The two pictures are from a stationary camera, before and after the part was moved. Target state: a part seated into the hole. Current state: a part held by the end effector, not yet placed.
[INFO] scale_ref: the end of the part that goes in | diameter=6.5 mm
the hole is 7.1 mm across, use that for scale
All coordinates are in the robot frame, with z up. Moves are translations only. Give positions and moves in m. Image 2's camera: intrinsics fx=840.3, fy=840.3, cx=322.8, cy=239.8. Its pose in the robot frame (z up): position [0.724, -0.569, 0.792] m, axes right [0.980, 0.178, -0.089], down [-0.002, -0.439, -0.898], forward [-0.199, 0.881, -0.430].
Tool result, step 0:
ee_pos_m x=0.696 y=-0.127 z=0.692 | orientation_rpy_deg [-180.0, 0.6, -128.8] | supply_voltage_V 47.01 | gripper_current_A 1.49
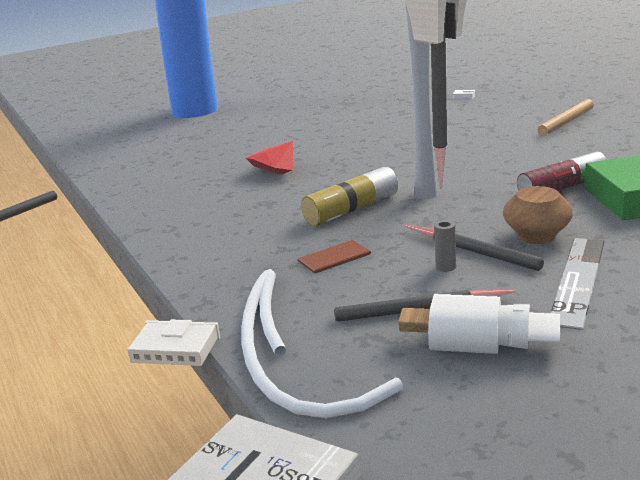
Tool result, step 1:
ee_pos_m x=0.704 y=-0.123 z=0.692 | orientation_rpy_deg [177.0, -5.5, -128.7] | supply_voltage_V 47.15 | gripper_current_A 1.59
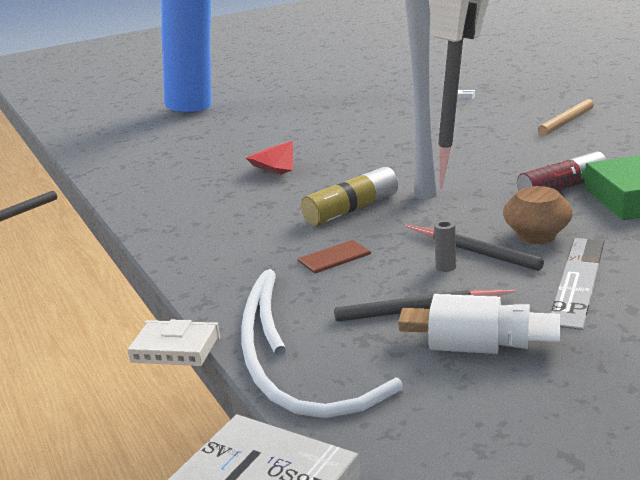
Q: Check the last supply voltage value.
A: 47.15 V
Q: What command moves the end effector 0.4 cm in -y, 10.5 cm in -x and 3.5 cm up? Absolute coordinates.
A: x=0.599 y=-0.127 z=0.727
